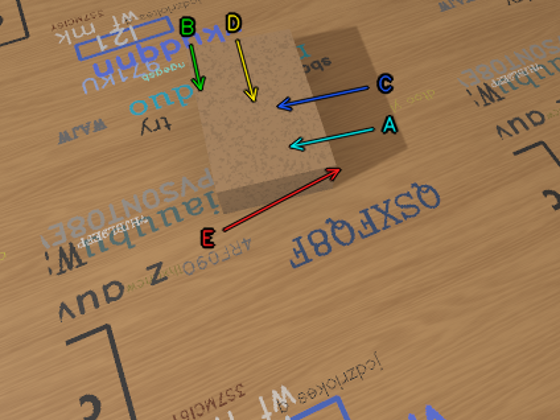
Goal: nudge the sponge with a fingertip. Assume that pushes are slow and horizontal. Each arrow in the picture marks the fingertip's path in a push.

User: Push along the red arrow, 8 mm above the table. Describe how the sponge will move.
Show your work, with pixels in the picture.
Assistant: The push goes from (224, 229) to (338, 169).
In the picture, it goes mostly right.
The center of mass is at (258, 117). Projected to the push's height, it's at (258, 124).
The push's line passes below the center of mass.
Pushing right, below the center of mass, turns it counterclockwise.
Answer: It slides, and turns counterclockwise by about 15° (seen from above).
